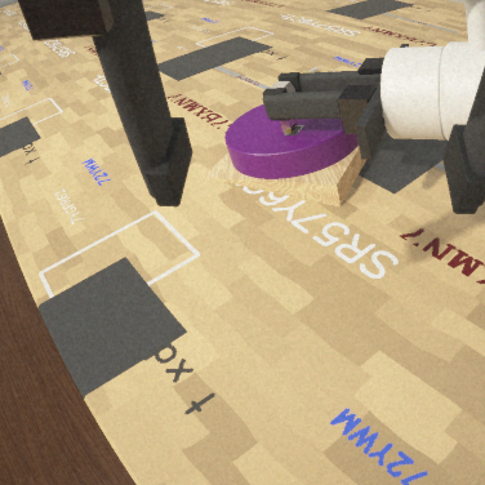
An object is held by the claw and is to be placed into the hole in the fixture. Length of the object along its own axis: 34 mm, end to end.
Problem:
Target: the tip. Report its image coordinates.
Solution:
[290, 129]
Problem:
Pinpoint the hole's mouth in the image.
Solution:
[294, 130]
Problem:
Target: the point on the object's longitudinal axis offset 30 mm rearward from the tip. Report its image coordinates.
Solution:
[281, 90]
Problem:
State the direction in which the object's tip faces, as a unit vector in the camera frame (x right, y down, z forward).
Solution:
[0.19, 0.82, 0.54]
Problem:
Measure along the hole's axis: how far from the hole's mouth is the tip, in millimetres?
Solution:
2.2 mm
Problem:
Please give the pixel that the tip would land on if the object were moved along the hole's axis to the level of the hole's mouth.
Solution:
[291, 132]
